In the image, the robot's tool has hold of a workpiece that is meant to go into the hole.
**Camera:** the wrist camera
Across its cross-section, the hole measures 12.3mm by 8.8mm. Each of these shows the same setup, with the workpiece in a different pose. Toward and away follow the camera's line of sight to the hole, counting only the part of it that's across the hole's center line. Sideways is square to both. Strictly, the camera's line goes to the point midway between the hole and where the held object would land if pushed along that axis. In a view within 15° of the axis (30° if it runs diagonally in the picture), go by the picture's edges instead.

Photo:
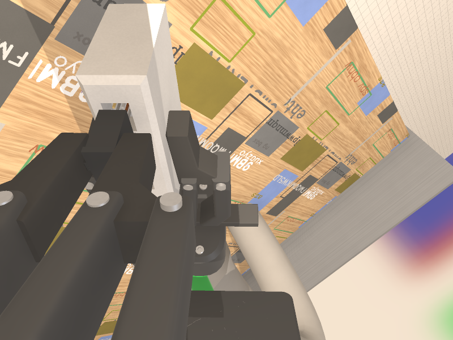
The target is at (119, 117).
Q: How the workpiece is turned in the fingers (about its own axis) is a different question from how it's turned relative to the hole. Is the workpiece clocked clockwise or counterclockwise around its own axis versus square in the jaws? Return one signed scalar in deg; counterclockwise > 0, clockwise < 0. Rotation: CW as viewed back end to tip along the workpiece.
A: 0.0
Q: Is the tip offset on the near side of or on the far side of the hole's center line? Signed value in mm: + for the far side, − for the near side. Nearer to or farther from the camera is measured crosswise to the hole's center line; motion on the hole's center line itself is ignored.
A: 0.0
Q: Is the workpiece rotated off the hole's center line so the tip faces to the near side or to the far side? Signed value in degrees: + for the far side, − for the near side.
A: 0.0
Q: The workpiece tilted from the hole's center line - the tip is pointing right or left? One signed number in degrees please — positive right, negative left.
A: 0.0
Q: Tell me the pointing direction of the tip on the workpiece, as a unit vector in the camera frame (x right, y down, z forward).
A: [0.02, -0.78, 0.62]

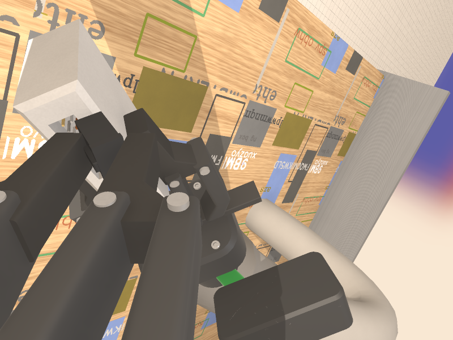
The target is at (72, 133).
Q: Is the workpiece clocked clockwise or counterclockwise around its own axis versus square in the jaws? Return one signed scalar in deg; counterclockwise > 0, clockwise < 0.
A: 3.4
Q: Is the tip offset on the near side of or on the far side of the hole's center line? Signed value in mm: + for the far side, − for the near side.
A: -3.6
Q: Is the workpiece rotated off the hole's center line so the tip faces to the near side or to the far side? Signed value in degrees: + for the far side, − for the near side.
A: 11.0
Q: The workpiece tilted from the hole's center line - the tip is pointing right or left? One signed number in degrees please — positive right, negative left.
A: -16.5
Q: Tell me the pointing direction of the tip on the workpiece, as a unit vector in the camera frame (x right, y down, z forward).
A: [-0.56, -0.54, 0.63]

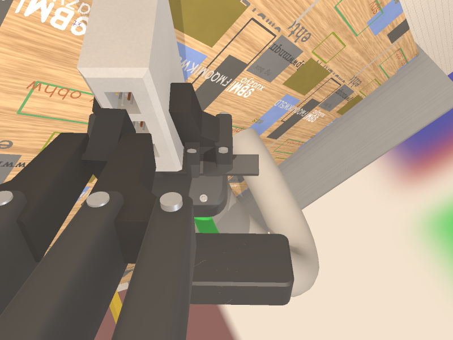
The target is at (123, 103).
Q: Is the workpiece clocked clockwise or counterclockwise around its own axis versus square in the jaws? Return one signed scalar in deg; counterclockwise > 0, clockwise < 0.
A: -0.1
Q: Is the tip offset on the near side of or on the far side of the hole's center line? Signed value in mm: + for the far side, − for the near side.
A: -2.2
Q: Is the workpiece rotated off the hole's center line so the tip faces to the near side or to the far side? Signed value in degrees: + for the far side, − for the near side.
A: 1.1
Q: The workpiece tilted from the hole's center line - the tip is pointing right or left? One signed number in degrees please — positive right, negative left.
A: 3.9
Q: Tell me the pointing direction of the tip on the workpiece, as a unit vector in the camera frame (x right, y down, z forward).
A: [0.07, -0.89, 0.44]

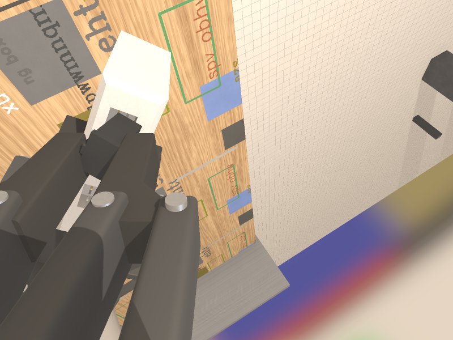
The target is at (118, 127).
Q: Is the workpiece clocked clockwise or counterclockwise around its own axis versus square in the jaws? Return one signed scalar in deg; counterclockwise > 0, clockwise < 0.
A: -29.9
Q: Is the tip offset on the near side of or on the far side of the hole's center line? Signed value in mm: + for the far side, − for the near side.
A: 0.8
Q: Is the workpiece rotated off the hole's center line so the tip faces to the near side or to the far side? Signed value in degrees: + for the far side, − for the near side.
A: 3.0
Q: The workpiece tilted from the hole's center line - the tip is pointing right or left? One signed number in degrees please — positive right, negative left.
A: 17.3
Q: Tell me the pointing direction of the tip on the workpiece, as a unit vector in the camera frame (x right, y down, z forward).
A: [0.15, -0.48, 0.86]

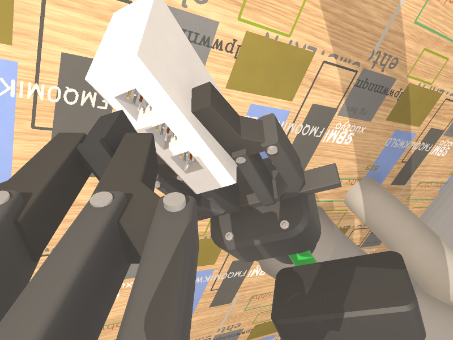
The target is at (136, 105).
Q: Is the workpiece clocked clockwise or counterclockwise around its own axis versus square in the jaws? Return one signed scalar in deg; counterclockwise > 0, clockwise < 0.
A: 20.9
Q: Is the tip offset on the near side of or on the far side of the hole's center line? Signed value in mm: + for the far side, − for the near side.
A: 1.2
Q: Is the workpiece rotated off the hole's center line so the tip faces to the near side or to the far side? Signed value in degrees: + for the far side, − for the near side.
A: 7.8
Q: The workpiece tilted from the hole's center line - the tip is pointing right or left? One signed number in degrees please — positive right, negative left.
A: 9.0
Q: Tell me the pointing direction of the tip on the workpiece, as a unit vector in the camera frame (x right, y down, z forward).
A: [0.11, -0.65, 0.75]

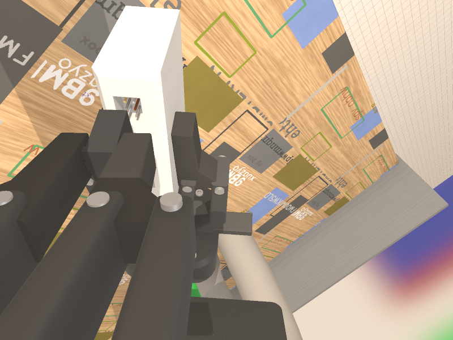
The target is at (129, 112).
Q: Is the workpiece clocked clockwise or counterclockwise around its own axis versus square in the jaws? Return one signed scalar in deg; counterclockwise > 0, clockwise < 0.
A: -1.7
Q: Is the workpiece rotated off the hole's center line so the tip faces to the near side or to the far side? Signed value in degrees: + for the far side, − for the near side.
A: -2.0
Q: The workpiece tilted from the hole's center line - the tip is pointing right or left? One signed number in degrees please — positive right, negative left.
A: -3.0
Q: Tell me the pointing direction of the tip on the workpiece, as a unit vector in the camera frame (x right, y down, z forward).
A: [0.02, -0.78, 0.62]

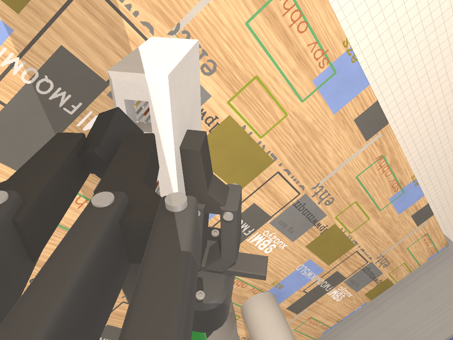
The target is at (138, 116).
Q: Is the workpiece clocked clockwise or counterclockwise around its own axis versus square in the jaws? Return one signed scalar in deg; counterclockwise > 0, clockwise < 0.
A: 28.6
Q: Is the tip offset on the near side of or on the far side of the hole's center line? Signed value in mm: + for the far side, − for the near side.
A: -2.9
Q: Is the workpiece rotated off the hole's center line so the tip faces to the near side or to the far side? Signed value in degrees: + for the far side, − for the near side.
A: -15.4
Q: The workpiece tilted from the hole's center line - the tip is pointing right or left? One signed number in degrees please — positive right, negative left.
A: -12.5
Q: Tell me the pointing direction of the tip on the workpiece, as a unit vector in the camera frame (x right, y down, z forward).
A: [0.18, -0.81, 0.55]

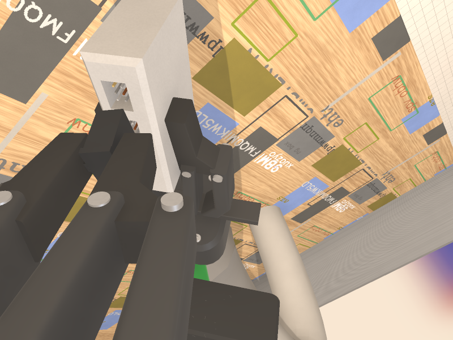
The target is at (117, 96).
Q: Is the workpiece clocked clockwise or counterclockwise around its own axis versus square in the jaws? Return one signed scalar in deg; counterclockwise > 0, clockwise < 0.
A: 6.6
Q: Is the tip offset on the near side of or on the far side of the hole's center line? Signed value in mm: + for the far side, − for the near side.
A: -2.9
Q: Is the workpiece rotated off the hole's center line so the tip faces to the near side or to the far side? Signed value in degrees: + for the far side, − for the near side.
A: 6.3
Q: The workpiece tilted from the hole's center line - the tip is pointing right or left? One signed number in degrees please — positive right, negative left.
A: -8.6
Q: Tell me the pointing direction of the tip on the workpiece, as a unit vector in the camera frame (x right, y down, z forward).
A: [0.02, -0.78, 0.62]
